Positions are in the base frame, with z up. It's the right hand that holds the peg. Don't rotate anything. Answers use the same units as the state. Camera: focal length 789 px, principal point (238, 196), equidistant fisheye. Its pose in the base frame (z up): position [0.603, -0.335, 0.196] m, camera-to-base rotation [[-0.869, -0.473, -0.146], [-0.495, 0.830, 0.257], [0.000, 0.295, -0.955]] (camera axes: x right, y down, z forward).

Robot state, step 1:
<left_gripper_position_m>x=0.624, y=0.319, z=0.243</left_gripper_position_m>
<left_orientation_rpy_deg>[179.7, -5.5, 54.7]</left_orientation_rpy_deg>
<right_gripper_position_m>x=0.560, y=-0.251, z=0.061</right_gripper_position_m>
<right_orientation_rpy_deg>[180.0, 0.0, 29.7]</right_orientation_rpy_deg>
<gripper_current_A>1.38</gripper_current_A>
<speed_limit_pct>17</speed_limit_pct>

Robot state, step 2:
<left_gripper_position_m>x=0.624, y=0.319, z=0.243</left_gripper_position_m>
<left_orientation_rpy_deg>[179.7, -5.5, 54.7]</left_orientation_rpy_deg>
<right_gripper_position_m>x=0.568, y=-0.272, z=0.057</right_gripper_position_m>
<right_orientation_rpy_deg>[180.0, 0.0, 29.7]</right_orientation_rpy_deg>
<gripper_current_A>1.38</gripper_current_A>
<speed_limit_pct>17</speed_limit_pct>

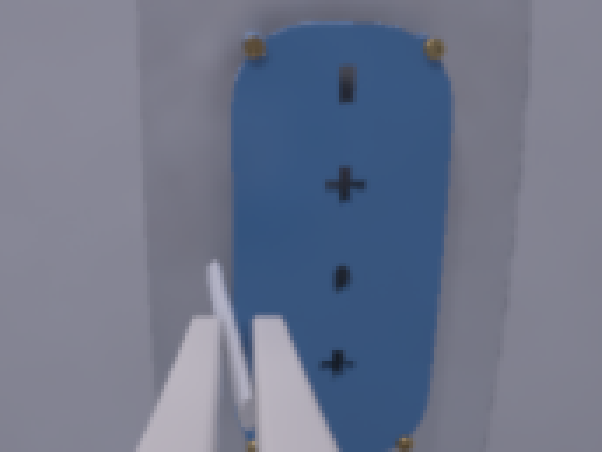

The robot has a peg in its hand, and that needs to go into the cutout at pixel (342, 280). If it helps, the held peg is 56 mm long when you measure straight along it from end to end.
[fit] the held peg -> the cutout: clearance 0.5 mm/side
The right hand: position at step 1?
x=0.560, y=-0.251, z=0.061

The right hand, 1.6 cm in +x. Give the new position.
x=0.584, y=-0.272, z=0.057
